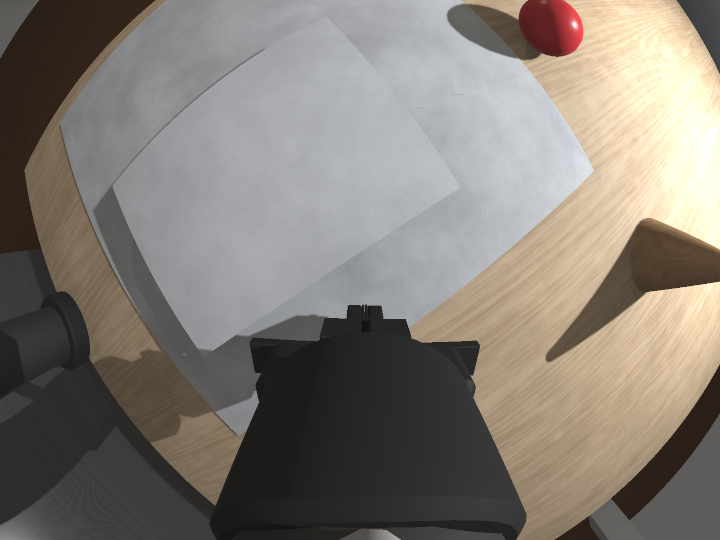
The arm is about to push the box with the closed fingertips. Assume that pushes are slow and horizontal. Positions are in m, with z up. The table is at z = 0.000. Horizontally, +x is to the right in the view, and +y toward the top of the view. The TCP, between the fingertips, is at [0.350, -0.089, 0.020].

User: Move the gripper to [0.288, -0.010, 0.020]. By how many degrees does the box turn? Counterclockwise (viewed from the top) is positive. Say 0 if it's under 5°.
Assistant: 0

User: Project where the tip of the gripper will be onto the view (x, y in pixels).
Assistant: [263, 189]

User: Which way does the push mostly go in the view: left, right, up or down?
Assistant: up

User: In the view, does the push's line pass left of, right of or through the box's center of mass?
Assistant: Through it

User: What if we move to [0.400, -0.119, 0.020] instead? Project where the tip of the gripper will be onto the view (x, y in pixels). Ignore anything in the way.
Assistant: [439, 358]

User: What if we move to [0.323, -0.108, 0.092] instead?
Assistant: [300, 408]
